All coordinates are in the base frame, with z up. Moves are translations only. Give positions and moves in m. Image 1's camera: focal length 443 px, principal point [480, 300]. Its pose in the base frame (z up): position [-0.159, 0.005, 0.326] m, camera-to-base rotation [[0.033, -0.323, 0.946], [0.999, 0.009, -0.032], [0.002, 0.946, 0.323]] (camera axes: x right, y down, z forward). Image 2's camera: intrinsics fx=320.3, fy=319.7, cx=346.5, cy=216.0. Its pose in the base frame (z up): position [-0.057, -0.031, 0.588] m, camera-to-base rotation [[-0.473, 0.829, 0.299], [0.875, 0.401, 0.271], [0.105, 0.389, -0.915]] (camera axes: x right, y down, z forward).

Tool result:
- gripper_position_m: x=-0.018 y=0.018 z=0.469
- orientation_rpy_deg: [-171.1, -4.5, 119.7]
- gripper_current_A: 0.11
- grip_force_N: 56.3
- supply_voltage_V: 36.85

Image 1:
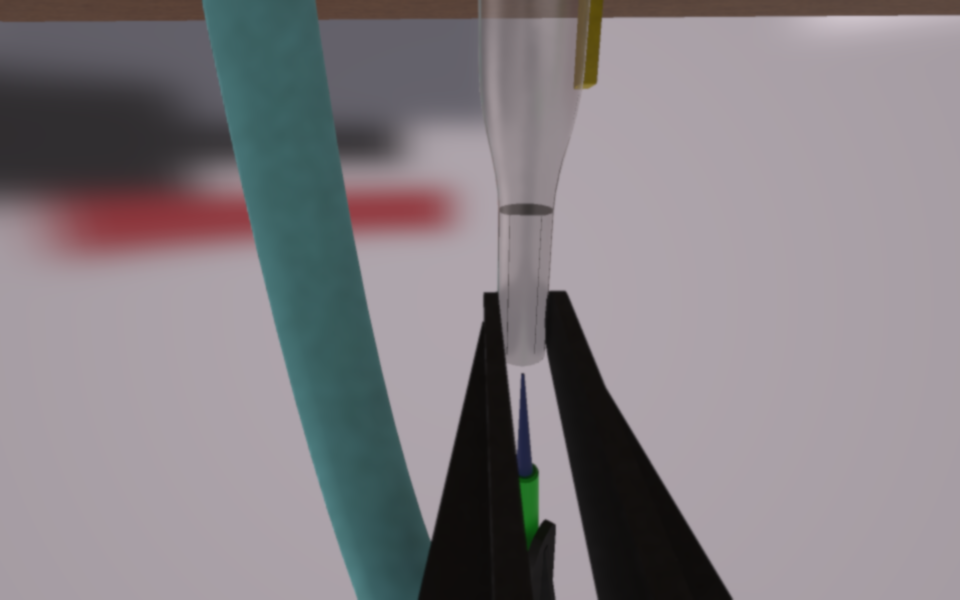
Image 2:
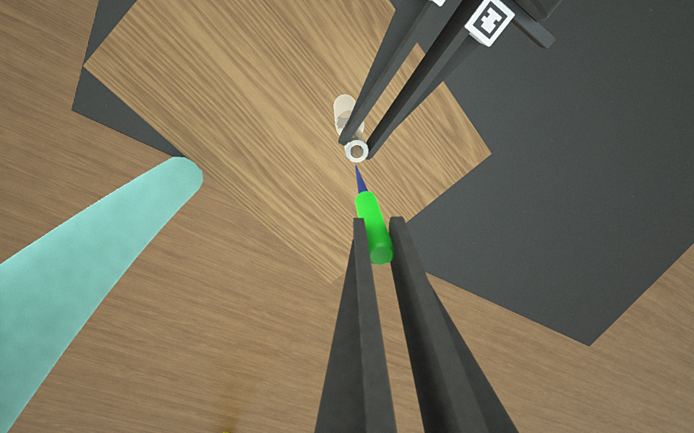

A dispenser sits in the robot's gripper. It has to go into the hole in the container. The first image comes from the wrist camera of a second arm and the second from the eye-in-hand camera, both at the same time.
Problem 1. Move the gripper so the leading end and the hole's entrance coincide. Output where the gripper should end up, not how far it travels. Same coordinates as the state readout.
x=-0.025 y=0.017 z=0.458
